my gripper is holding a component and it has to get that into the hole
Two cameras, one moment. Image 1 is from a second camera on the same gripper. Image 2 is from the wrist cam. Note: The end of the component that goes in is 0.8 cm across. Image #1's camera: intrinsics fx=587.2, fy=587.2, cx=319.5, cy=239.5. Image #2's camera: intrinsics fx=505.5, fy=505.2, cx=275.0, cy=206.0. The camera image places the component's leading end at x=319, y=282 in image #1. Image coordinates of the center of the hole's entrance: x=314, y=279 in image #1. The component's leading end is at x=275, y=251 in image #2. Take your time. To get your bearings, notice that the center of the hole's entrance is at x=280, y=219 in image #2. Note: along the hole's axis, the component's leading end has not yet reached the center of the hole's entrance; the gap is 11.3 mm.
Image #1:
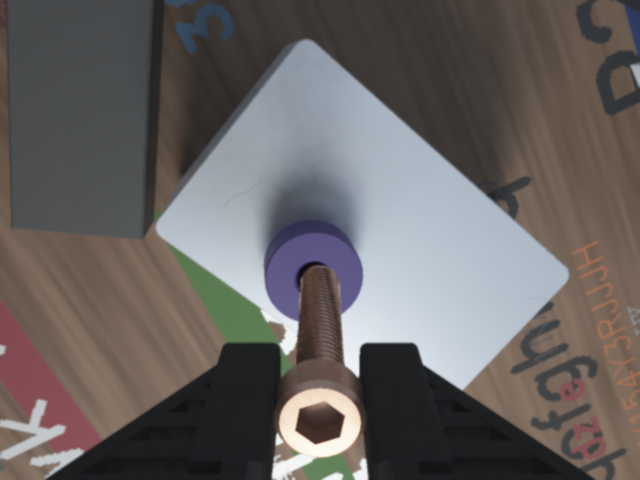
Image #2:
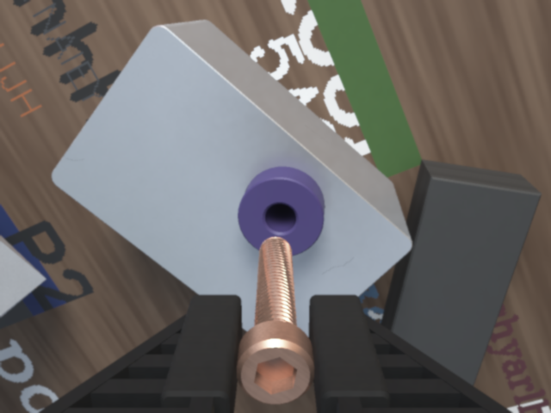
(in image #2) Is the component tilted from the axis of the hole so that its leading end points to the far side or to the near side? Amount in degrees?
far side, 3.5°
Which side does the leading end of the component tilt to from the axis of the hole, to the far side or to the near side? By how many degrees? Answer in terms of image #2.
far side, 3.5°
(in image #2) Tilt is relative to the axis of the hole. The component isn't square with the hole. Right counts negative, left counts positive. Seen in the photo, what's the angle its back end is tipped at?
-5.6°
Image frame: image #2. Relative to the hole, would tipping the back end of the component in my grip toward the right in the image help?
No
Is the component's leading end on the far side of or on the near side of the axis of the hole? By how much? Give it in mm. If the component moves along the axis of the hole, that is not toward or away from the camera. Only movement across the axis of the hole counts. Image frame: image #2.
far side, 3.6 mm
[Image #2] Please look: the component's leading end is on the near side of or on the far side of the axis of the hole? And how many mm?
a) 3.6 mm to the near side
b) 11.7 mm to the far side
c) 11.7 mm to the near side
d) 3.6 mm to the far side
d
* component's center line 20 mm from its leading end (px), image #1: x=319, y=327
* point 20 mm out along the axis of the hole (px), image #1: x=324, y=315
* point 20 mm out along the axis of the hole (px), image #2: x=271, y=253
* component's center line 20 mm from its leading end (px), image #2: x=275, y=291
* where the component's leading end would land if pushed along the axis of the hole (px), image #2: x=280, y=231
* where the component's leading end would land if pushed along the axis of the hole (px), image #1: x=314, y=263
